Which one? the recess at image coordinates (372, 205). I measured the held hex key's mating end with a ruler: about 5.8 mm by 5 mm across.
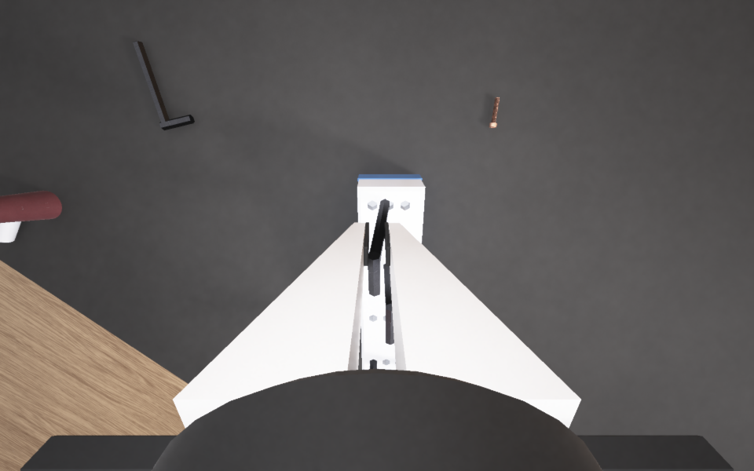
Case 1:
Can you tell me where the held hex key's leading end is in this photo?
(385, 202)

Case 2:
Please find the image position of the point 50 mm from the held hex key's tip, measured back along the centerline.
(374, 260)

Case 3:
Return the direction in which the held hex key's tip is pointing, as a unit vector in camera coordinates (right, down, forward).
[0.11, -0.57, 0.82]

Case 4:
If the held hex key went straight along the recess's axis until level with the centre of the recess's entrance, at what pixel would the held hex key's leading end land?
(385, 202)

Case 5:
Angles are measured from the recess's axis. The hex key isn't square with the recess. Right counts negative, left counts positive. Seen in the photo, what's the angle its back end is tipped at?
7°

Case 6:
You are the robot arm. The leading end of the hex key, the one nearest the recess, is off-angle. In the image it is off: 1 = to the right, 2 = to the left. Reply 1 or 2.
1

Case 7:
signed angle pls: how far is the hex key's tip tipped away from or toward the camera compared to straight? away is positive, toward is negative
-11°

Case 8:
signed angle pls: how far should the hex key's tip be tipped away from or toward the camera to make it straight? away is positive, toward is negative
+11°

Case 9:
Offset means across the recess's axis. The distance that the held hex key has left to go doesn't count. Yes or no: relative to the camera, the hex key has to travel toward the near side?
No

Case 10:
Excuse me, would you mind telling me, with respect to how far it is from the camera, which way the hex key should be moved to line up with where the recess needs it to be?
Farther from the camera

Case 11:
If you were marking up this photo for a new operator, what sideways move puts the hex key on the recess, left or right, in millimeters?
Left, 7.1 mm

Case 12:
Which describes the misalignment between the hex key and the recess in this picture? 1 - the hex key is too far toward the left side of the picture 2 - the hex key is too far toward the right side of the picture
2

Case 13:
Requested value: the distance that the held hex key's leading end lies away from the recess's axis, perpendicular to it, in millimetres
7.3 mm
